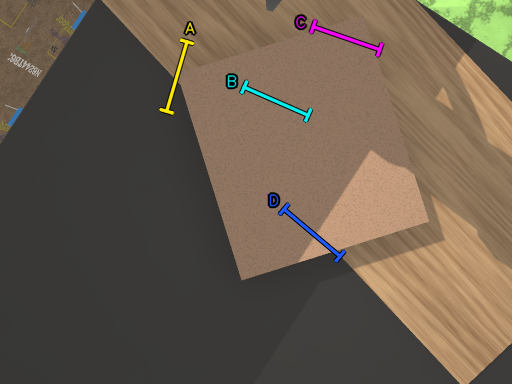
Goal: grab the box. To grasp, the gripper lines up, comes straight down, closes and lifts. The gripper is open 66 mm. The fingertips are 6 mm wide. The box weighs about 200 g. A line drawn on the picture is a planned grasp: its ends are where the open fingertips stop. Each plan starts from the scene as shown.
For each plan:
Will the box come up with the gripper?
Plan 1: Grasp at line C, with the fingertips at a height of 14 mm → No
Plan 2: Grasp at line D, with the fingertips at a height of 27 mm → No
